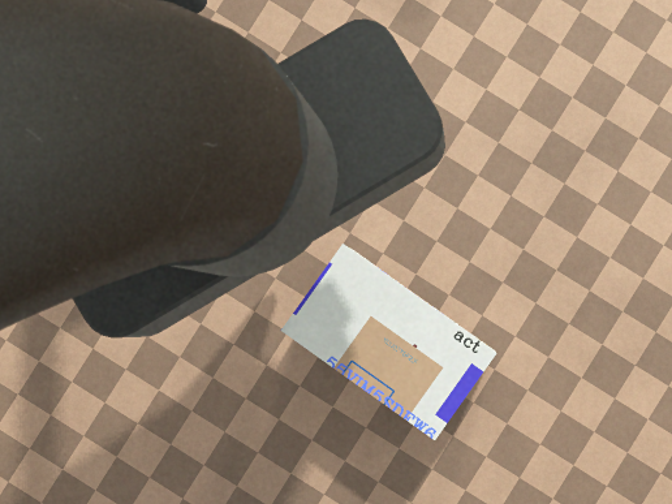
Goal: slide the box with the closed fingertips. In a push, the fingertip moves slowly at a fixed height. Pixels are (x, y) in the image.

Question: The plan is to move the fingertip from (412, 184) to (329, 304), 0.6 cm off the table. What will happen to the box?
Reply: It slides, and turns counterclockwise by about 40° (seen from above).
